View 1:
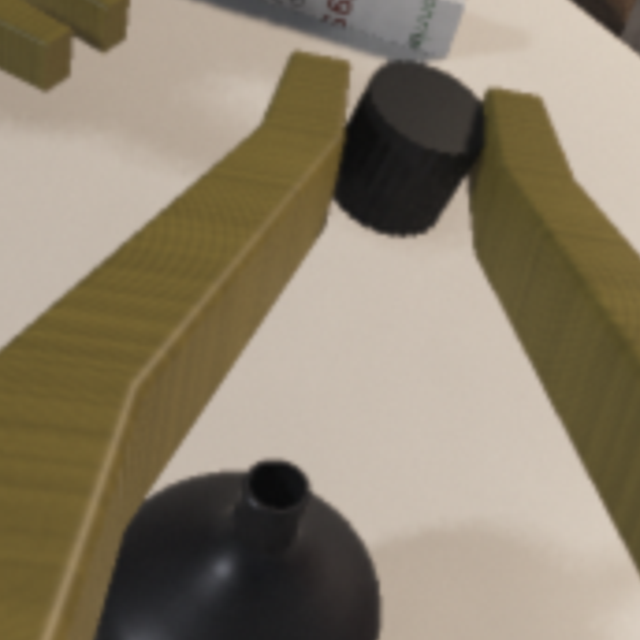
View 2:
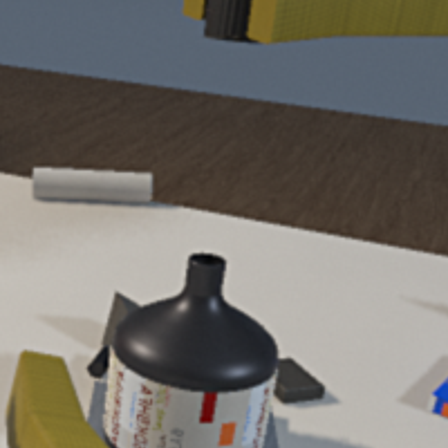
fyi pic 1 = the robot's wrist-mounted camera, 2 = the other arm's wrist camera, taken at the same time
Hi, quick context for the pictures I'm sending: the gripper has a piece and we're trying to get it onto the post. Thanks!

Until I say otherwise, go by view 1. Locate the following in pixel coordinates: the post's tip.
(277, 485)
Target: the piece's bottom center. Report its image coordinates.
(383, 189)
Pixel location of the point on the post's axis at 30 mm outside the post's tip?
(316, 368)
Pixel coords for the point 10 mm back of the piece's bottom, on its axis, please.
(408, 145)
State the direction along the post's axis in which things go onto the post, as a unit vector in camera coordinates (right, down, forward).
[-0.31, 0.84, 0.44]
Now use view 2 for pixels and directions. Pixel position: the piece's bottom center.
(237, 39)
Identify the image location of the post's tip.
(207, 259)
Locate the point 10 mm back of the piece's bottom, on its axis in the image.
(242, 4)
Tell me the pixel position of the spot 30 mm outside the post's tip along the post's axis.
(220, 170)
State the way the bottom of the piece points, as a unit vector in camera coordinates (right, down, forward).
[-0.11, 0.96, 0.27]
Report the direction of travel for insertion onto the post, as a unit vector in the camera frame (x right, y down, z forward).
[-0.05, 0.90, 0.44]
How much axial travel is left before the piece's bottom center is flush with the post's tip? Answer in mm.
69 mm
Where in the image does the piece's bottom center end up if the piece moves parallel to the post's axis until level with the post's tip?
(205, 258)
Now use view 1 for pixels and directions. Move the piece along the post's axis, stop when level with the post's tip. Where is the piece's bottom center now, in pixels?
(283, 486)
